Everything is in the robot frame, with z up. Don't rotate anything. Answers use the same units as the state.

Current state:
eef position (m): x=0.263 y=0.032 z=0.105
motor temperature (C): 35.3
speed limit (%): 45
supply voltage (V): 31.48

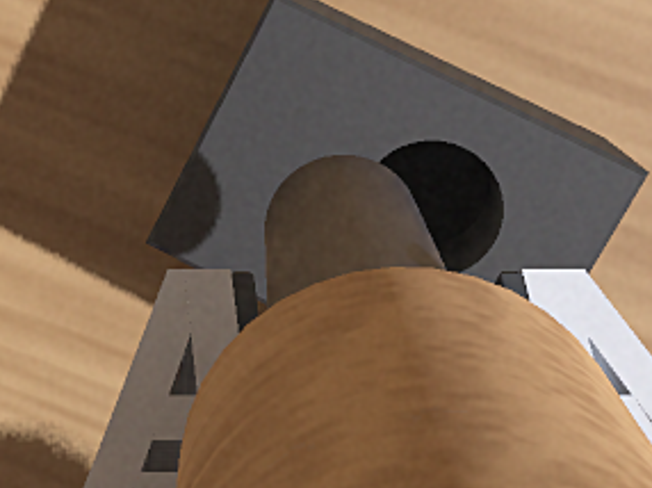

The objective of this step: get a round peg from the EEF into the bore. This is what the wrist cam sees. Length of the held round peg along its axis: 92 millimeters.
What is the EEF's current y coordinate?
0.032 m
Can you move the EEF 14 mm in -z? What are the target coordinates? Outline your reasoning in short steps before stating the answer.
Now at x=0.263 y=0.032 z=0.105
Move by x=0.000 y=0.000 z=-0.014
x: 0.263 + 0.000 = 0.263
y: 0.032 + 0.000 = 0.032
z: 0.105 - 0.014 = 0.091
Answer: x=0.263 y=0.032 z=0.091
